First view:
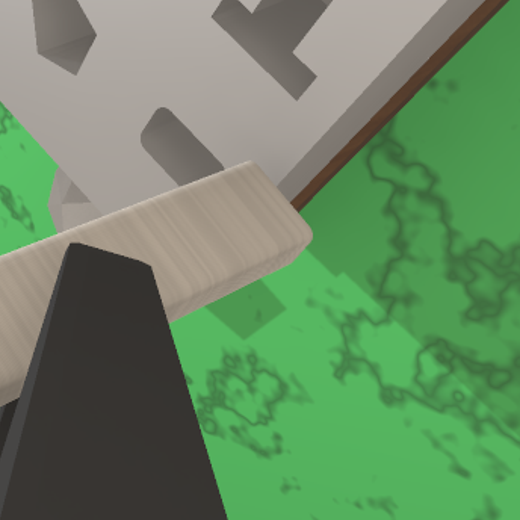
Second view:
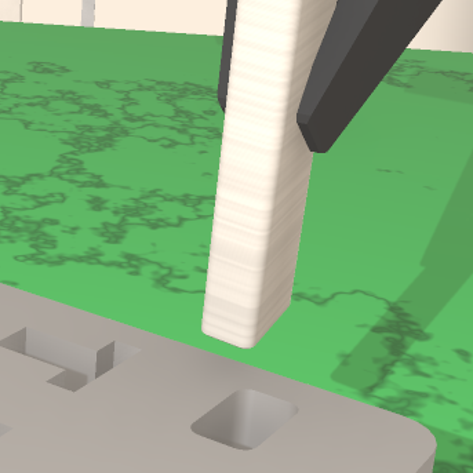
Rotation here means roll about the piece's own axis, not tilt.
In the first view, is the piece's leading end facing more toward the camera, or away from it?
away
